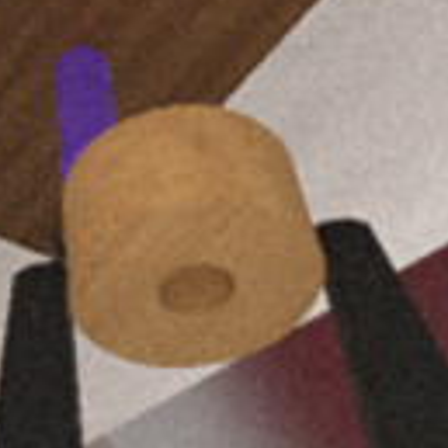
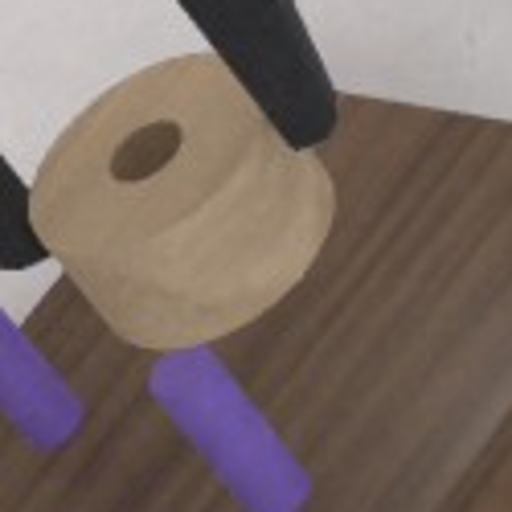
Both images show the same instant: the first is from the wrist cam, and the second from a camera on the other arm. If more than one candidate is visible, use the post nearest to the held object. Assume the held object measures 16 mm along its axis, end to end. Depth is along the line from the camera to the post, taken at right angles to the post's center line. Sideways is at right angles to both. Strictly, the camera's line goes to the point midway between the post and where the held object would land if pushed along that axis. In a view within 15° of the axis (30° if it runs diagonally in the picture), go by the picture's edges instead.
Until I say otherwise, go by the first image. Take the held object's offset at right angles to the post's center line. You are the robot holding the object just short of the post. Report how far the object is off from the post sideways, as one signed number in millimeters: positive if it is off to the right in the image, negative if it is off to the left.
+11 mm

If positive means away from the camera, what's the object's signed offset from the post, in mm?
-4 mm

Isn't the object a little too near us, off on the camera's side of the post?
Yes

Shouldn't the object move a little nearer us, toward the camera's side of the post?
No
